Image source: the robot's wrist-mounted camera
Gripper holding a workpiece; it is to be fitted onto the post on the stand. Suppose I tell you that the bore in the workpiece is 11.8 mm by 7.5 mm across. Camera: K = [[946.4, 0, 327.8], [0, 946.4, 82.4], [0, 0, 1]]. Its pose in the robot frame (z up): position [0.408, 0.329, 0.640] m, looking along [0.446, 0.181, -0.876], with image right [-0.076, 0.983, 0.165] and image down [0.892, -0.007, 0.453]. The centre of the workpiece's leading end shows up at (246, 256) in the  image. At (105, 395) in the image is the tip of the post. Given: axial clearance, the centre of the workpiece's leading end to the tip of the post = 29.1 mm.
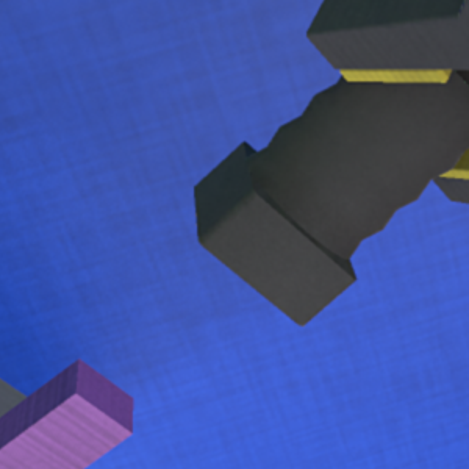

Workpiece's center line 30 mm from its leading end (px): (416, 104)
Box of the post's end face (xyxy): [75, 358, 133, 433]
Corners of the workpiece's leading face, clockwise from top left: (191, 185), (288, 267), (303, 330), (196, 243)
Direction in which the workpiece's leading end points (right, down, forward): [-0.73, 0.67, 0.13]
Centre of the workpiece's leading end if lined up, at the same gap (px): (268, 276)
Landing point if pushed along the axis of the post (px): (82, 377)
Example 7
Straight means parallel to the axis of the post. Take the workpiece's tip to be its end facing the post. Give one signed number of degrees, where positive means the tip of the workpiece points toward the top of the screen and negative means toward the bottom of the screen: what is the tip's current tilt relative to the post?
-5
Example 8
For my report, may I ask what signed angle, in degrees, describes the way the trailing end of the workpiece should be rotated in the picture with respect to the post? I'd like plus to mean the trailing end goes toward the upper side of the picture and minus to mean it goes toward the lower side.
-5°
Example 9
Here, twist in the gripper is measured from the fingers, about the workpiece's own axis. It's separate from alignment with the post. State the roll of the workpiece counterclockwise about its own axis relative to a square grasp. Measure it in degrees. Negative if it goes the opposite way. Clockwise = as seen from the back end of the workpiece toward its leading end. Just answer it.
-14
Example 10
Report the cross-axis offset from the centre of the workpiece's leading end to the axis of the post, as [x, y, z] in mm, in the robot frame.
[3.3, 3.0, 0.3]
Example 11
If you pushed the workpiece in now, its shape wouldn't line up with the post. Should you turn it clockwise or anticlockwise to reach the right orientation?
Turn it anticlockwise.
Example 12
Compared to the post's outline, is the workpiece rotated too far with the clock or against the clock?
with
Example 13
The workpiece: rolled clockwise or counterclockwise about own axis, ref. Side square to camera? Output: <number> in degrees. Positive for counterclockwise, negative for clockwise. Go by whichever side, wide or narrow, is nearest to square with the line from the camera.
27
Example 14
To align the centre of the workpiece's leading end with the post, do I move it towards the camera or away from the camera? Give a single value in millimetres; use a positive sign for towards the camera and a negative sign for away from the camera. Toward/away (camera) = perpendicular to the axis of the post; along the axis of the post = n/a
-2
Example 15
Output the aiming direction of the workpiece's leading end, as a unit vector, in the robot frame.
[0.71, -0.70, 0.07]
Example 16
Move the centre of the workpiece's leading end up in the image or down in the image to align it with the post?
Down
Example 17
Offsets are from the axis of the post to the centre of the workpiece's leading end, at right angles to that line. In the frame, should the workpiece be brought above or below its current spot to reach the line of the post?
Below
